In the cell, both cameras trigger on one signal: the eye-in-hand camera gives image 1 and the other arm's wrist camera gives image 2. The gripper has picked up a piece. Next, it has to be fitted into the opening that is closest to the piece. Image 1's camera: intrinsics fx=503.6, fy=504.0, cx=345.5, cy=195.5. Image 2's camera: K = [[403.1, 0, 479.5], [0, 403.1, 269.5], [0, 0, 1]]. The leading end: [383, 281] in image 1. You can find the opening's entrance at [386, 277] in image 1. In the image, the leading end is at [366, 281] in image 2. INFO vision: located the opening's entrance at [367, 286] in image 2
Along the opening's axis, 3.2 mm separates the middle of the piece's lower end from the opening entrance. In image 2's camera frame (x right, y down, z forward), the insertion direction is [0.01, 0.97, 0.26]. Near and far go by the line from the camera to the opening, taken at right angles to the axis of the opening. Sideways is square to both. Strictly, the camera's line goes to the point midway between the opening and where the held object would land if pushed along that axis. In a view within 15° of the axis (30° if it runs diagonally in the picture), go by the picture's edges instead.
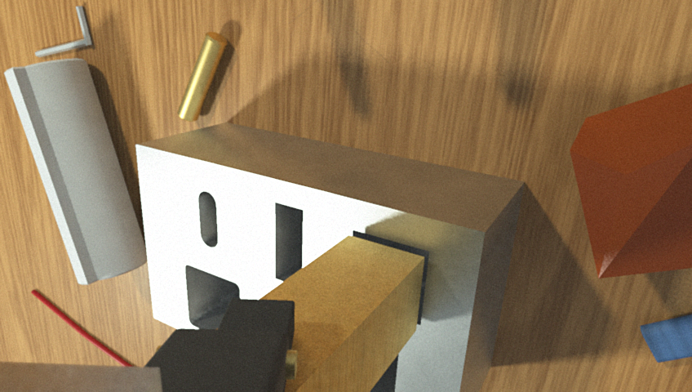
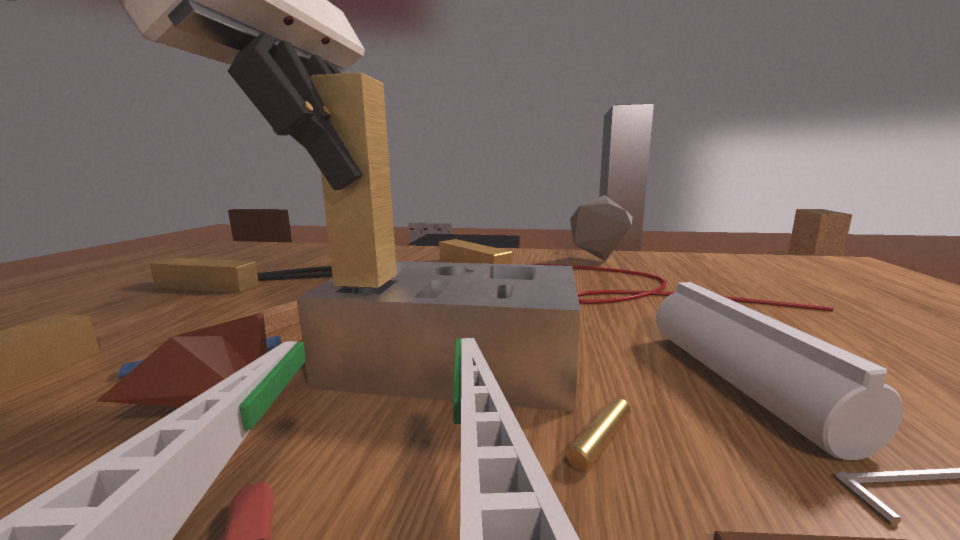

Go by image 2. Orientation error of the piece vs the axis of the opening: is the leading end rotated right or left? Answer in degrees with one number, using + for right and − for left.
0
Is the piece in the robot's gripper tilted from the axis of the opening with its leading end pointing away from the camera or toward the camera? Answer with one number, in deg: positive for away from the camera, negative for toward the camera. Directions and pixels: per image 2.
0
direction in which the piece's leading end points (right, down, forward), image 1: [0.50, -0.29, 0.82]
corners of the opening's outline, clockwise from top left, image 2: [333, 292], [356, 278], [398, 280], [380, 294]
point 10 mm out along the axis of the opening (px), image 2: [366, 270]
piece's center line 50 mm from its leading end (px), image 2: [359, 198]
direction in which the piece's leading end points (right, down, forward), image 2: [0.01, 0.97, 0.26]
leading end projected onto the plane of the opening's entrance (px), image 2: [367, 286]
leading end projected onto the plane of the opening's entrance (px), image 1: [387, 277]
